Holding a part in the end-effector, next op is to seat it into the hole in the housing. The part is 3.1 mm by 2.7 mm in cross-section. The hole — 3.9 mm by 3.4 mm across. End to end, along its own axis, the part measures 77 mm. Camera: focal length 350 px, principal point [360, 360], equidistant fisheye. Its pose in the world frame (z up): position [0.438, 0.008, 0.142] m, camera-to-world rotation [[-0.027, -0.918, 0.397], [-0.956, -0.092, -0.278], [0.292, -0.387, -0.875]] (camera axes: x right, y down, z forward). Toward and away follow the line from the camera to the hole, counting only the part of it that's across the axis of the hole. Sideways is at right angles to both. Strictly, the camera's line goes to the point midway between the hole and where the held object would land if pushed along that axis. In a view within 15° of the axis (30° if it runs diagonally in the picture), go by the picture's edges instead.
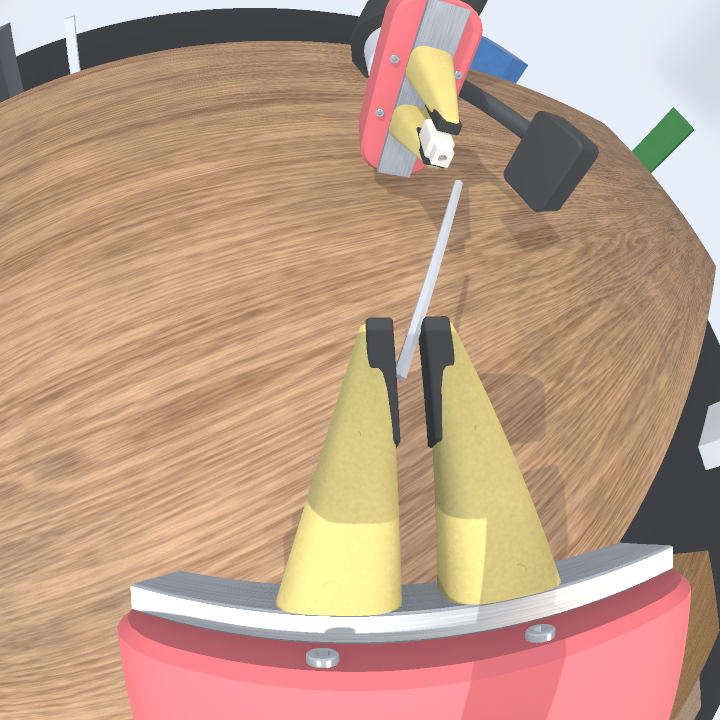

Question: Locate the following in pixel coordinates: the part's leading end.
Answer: [458, 183]
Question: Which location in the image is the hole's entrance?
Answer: [442, 158]
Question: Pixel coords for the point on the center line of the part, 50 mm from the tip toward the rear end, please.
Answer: [428, 284]
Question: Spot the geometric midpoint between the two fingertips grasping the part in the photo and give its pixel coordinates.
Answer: [406, 326]
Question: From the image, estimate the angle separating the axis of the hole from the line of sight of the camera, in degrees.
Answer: 36.4°
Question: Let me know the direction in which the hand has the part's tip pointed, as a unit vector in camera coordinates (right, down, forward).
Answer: [0.33, -0.84, 0.43]
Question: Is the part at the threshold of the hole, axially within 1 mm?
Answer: No
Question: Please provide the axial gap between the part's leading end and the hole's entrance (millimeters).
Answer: 19 mm
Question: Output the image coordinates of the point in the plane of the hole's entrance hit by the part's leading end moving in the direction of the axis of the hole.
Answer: [448, 153]
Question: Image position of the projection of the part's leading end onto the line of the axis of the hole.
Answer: [452, 188]
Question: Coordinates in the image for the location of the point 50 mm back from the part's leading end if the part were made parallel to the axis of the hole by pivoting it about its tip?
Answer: [492, 305]
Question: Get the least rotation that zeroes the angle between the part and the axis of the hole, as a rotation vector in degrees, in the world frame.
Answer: [0, 2, 21]
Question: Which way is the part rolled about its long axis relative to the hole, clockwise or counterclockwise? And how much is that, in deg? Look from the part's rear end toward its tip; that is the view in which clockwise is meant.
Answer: Unclear from this view: somewhere between 25.0° clockwise and 13.0° counterclockwise. I'd look again from closer, or from another side.
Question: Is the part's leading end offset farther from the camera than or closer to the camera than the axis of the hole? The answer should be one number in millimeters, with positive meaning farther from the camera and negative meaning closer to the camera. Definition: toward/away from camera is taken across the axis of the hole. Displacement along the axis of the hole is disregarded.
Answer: -2
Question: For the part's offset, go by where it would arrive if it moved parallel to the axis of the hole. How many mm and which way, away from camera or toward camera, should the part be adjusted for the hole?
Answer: 2 mm away from the camera.
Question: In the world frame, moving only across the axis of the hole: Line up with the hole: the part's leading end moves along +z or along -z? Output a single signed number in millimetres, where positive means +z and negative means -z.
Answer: -3
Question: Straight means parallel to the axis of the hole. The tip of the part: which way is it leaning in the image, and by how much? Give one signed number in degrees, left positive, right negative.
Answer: -16.9°
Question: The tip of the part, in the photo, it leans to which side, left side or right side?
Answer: right
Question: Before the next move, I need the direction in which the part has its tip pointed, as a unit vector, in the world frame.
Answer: [0.93, -0.36, 0.04]
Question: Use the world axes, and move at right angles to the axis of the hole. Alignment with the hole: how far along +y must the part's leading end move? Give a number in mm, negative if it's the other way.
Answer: 1
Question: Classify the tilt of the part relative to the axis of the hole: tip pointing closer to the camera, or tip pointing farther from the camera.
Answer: Farther
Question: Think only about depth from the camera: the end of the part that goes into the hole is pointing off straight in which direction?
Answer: Away from the camera
